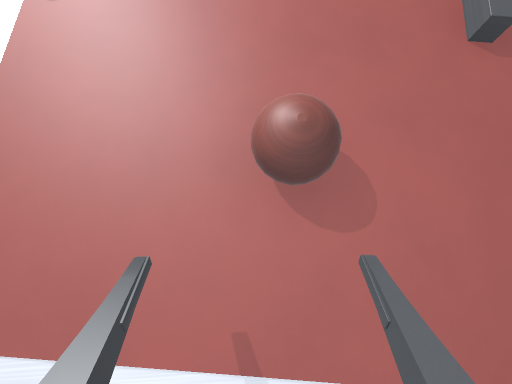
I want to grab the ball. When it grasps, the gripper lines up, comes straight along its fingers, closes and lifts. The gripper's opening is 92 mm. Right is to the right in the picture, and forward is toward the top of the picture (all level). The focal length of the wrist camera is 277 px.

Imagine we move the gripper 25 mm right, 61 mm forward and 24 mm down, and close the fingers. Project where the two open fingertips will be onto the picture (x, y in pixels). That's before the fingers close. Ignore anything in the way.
[218, 152] and [376, 152]

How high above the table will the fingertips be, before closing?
27 mm

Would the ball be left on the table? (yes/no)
no

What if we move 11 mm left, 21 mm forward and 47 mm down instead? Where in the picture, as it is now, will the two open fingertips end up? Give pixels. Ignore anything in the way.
[163, 227] and [310, 226]

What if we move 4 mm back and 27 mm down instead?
[168, 269] and [341, 267]

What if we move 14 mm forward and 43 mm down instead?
[179, 238] and [331, 237]

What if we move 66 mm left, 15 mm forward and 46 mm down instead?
[72, 236] and [222, 235]

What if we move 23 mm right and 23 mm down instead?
[210, 260] and [387, 259]
